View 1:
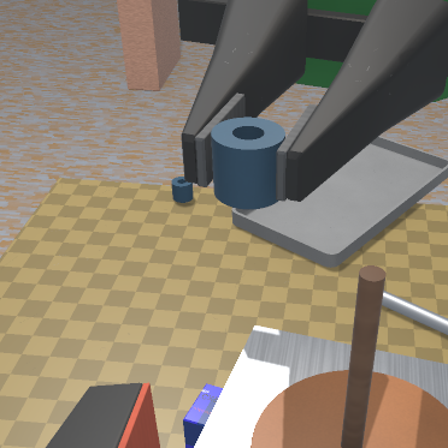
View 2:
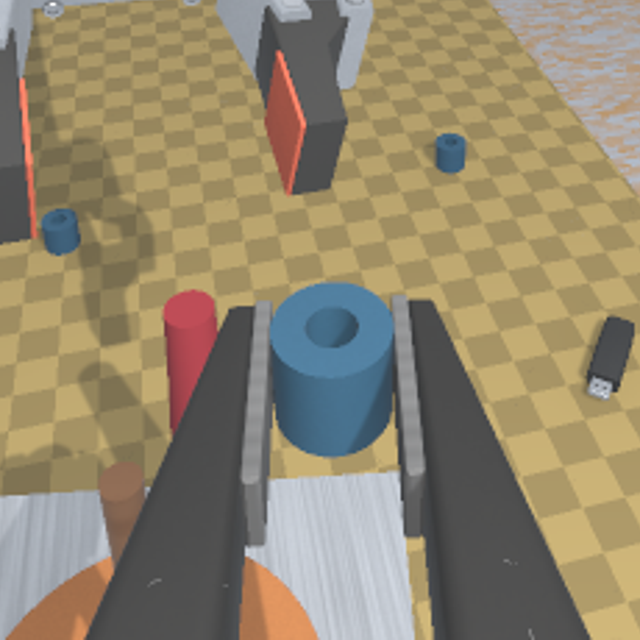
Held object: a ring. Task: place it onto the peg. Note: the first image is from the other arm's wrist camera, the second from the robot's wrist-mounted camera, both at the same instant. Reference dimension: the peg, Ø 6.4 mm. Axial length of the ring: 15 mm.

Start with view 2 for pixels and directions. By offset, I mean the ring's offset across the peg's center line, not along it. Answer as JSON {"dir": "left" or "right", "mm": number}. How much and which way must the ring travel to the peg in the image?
{"dir": "left", "mm": 30.3}
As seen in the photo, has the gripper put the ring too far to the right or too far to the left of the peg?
It has put it too far to the right.
